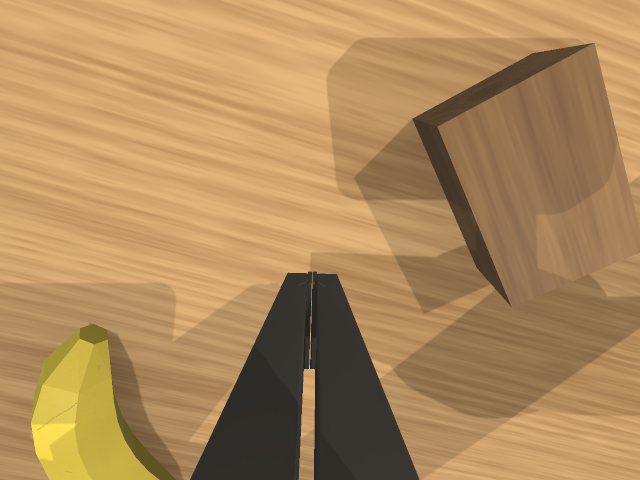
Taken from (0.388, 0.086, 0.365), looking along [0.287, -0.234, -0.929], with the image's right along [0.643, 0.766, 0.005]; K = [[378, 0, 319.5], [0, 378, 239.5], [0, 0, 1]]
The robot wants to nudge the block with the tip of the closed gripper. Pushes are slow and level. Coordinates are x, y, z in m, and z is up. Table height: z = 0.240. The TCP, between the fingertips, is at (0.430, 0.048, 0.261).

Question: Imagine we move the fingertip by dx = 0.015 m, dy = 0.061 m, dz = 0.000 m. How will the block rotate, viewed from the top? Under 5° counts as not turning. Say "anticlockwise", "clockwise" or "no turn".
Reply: no turn
